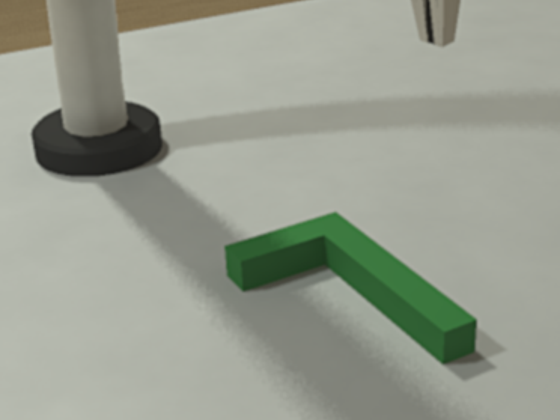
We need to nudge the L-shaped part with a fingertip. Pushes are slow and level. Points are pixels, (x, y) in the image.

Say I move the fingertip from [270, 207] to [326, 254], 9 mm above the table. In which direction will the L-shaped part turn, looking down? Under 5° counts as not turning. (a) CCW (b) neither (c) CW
b
